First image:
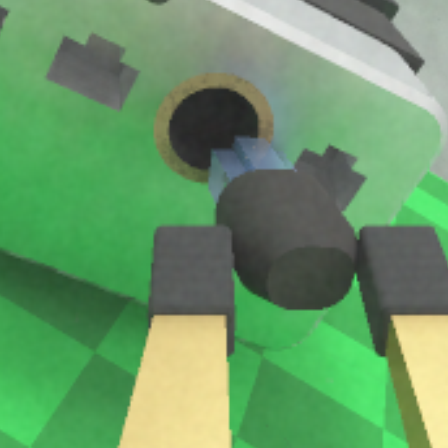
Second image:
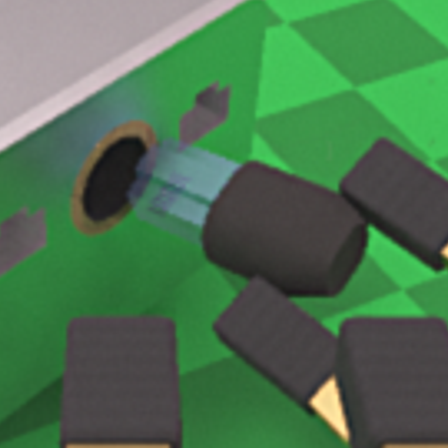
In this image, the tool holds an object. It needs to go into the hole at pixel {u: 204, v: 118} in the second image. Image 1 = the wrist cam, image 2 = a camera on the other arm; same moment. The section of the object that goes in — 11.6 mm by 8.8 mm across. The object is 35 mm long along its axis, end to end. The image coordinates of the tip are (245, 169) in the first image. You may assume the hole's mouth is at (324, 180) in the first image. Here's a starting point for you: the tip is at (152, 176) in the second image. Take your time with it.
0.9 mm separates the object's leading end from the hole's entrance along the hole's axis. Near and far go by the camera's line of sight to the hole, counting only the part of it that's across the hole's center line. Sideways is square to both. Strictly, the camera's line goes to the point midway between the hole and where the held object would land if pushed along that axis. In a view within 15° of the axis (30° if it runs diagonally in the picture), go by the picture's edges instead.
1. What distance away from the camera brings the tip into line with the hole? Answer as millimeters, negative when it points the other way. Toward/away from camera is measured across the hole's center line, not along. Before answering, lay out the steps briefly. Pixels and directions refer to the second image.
The second image: tip at (152, 176), hole at (204, 118)
The first image: tip at (245, 169), hole at (324, 180)
Let g be the gap along the axis, d the offset away from the second image's camera, and s the offset downward in the second image
s ≈ 11.9 mm
In the second image it looks -2.8 mm out along the axis: 0.87 g + 0.49 d - 0.02 s = -2.8
In the first image it looks -6.8 mm out along the axis: 0.5 g + 0.86 d - 0.12 s = -6.8
Solving: g = 0.9 mm, d = -6.7 mm
Answer: 6.7
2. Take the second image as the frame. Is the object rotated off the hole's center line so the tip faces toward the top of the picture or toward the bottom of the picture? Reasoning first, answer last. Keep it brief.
Tip at (152, 176)
30 mm back along its center line: (318, 247)
If it were straight, that would be at (307, 271)
The difference has a component of 26.1 px toward the top of the picture
At about 7.09 px/mm, that's 26.1 / 7.09 = 3.7 mm
Its back end leans asin(3.7 / 30) = 7° that way, so its tip points toward the bottom of the picture
Answer: Down
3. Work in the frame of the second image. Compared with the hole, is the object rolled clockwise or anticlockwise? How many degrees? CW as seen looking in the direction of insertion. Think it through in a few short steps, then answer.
Across its tip, its midline runs from (130, 205) to (172, 148)
Matched to the hole, that would run from (128, 195) to (174, 158)
So it's rolled about 21° anticlockwise
Answer: Anticlockwise, 21°
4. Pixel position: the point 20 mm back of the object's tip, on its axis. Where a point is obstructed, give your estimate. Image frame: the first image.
(279, 225)
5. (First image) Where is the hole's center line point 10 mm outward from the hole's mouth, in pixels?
(337, 210)
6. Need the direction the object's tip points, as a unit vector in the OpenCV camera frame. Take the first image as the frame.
[-0.20, -0.47, 0.86]
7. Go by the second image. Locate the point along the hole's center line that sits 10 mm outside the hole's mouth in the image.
(253, 146)
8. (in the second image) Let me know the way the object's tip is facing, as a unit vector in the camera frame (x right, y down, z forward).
[-0.78, -0.40, 0.48]
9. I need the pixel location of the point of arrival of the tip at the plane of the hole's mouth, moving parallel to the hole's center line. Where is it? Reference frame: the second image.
(147, 174)
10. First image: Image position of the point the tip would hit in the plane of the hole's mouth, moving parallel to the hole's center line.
(244, 166)
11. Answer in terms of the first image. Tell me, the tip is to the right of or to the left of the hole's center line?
Left
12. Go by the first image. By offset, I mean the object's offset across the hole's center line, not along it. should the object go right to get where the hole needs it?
yes
